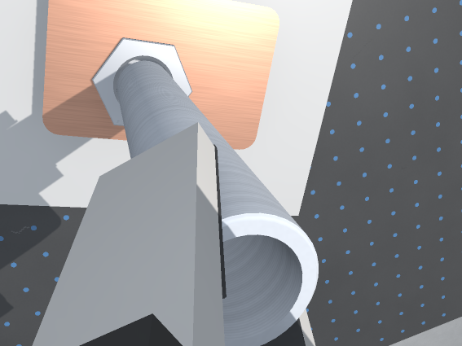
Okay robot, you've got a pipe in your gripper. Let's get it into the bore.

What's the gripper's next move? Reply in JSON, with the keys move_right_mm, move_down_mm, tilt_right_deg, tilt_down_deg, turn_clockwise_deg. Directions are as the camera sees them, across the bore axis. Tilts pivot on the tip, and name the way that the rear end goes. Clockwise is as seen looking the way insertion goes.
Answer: {"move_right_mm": 0.1, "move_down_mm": -0.1, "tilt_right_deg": 0, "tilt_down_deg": 0, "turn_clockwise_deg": 0}
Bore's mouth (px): (143, 86)
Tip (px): (144, 88)
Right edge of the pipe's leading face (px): (171, 87)
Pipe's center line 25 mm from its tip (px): (152, 103)
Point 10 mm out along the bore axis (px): (146, 91)

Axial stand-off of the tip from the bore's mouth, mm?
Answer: Unclear from nearly end-on: roughly 0 to 16 mm. A look from the side would settle it.
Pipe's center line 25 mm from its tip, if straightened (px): (152, 103)
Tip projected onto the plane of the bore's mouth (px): (143, 86)
